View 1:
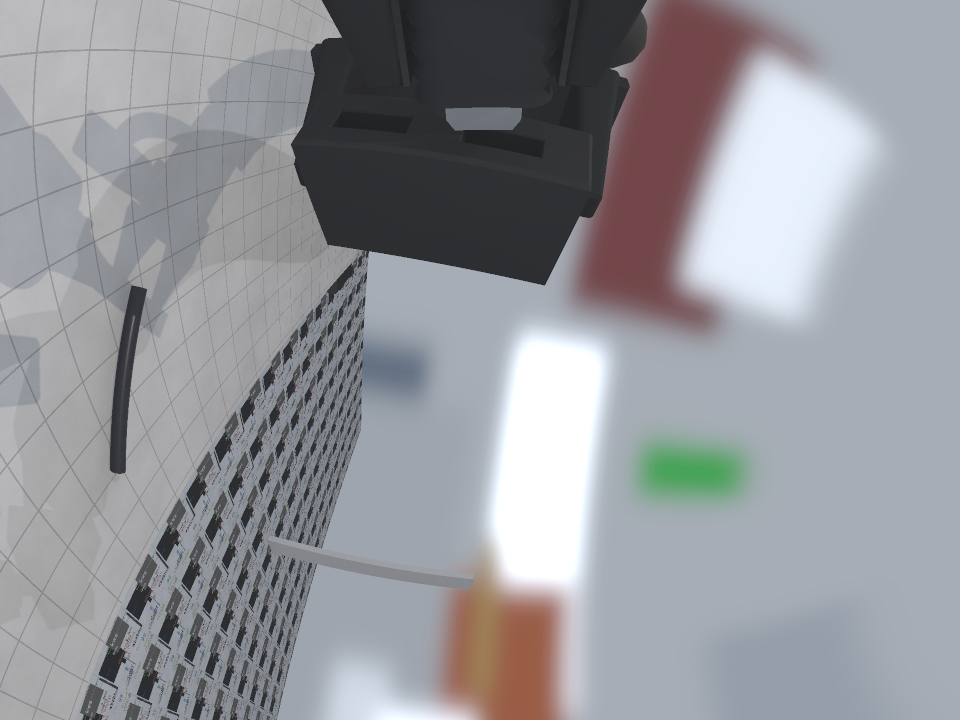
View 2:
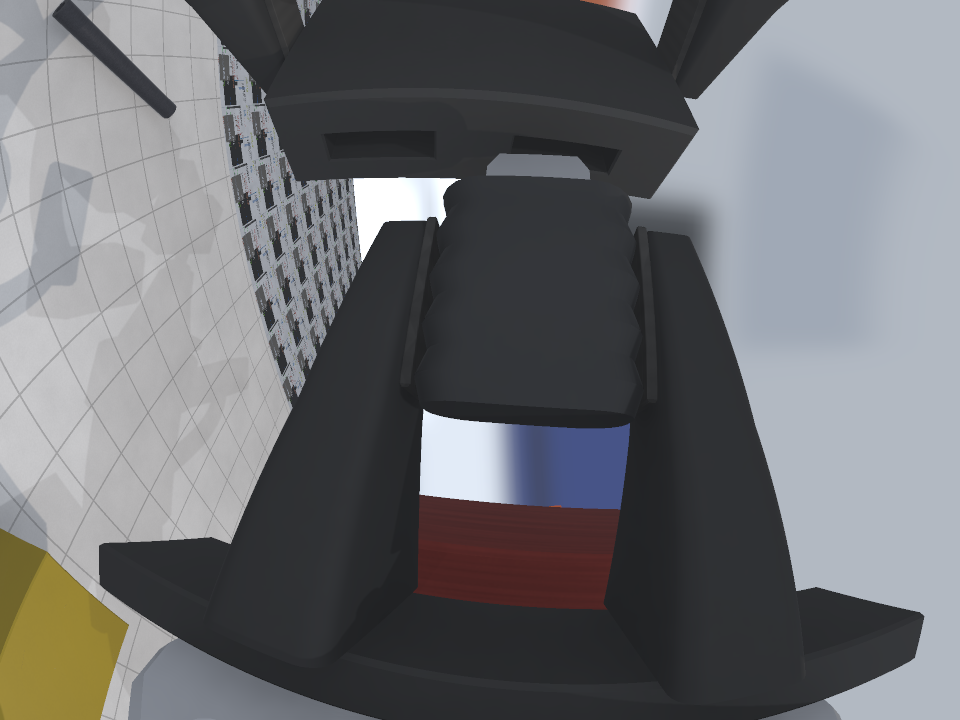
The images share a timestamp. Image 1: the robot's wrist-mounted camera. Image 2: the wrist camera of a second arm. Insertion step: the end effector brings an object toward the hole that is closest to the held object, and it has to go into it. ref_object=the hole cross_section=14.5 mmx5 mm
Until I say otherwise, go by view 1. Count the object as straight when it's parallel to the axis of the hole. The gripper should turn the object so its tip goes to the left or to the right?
So the tip goes to the left.
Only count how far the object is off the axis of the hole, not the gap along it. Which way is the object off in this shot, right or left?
It's off to the left.
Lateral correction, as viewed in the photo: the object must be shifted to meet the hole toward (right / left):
Right
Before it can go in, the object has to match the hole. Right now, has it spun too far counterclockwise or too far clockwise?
counterclockwise
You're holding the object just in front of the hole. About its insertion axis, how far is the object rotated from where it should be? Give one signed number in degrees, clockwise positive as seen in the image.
-11°
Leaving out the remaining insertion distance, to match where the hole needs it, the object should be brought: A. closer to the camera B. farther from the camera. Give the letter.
A
